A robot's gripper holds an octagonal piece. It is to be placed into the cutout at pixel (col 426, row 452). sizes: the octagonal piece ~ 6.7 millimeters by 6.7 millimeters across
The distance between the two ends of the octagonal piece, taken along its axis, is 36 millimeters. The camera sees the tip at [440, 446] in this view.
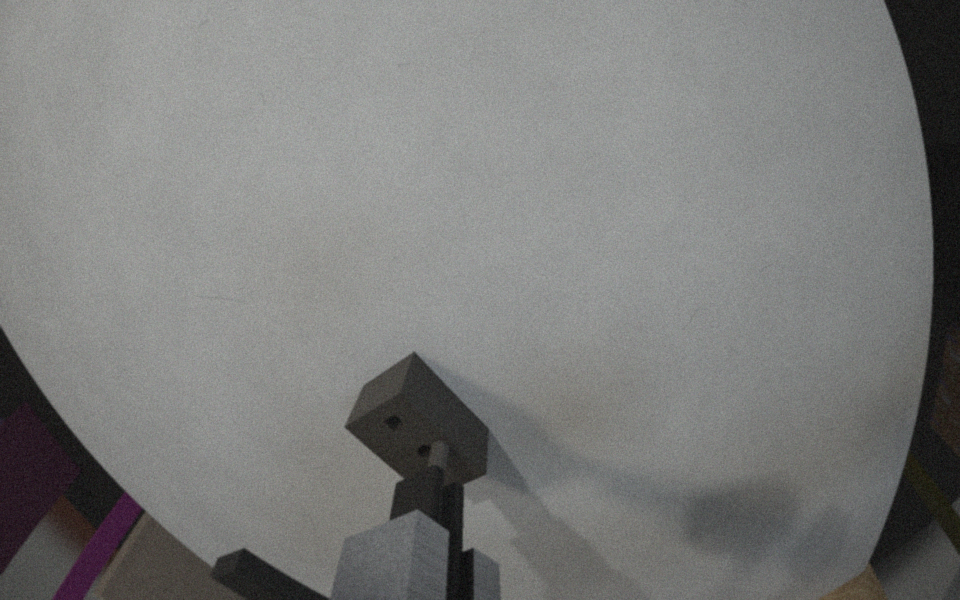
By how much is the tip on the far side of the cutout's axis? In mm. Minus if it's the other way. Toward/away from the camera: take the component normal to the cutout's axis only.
-6.4
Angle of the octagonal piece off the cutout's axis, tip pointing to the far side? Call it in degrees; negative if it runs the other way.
-1
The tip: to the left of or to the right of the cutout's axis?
Right
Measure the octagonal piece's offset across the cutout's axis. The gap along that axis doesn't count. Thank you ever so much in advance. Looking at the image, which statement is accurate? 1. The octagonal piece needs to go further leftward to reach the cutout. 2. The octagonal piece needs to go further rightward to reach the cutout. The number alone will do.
1
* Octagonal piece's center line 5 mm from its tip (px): [438, 455]
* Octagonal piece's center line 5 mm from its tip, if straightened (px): [438, 455]
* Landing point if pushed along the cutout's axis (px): [440, 444]
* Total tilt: 1°
